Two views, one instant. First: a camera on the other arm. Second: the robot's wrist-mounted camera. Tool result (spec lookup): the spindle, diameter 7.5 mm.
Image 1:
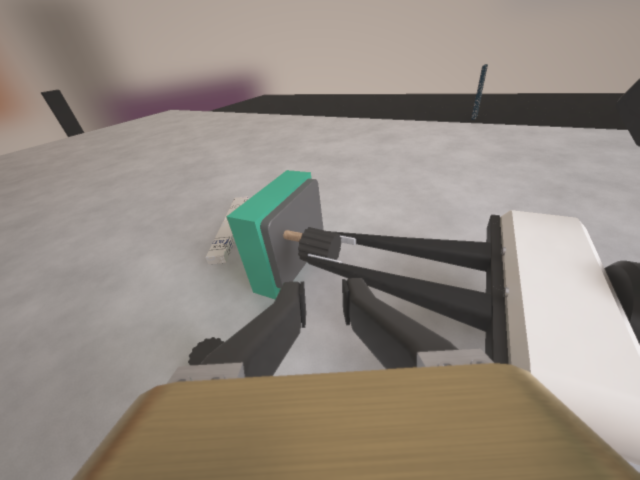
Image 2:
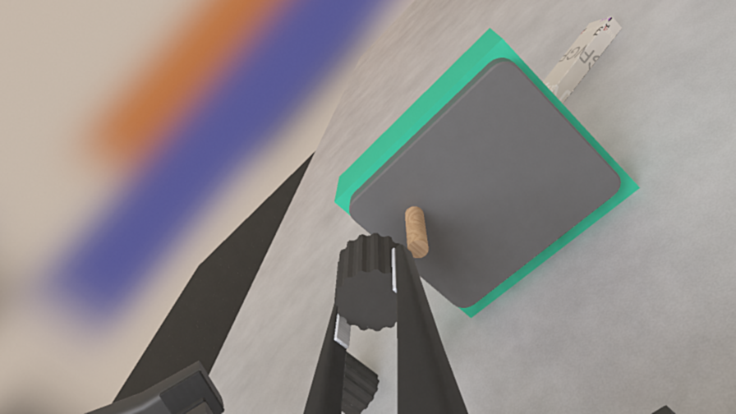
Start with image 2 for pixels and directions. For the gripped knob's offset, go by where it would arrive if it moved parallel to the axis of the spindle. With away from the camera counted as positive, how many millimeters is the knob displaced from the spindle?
4.7 mm

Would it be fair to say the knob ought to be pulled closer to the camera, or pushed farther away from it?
pulled

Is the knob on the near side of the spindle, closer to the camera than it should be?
No

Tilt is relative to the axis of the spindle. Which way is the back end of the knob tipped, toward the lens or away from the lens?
Away from the lens

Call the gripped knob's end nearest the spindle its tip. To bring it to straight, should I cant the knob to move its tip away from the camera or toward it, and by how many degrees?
Tip away from the camera, 2°

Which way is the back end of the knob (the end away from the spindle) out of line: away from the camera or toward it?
Away from the camera

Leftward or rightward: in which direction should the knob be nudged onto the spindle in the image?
Rightward
